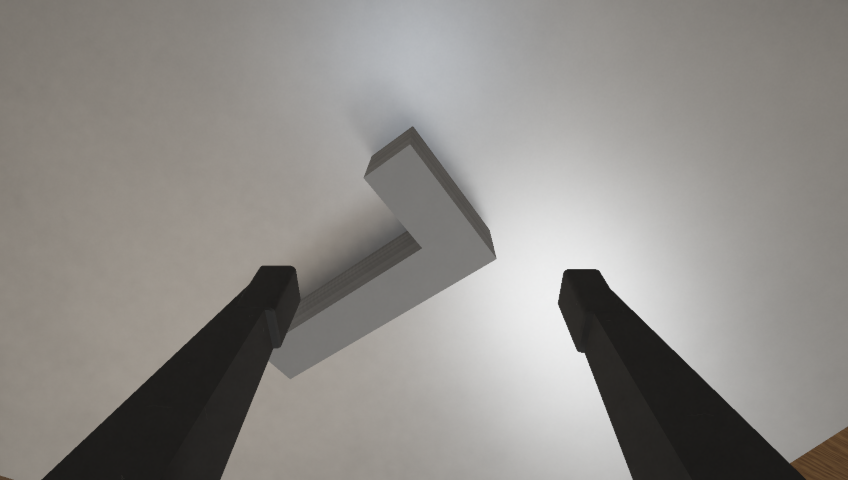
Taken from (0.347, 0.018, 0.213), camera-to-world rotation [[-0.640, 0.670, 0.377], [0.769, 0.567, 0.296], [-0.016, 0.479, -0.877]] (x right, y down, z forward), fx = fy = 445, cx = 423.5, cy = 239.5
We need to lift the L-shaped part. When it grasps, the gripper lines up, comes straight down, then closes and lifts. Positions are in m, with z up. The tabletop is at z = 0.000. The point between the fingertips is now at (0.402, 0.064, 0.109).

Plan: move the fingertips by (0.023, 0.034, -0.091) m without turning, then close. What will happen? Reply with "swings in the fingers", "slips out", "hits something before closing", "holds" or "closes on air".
holds

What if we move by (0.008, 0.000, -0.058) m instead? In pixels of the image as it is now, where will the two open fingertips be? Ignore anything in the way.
(326, 215) and (509, 217)

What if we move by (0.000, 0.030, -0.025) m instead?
(390, 289) and (600, 292)

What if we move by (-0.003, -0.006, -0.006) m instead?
(293, 254) and (548, 257)

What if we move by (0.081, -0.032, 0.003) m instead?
(79, 393) and (305, 396)

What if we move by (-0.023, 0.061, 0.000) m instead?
(509, 342) and (754, 346)

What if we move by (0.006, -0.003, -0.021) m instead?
(298, 255) and (524, 257)

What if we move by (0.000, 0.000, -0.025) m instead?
(318, 242) and (540, 244)
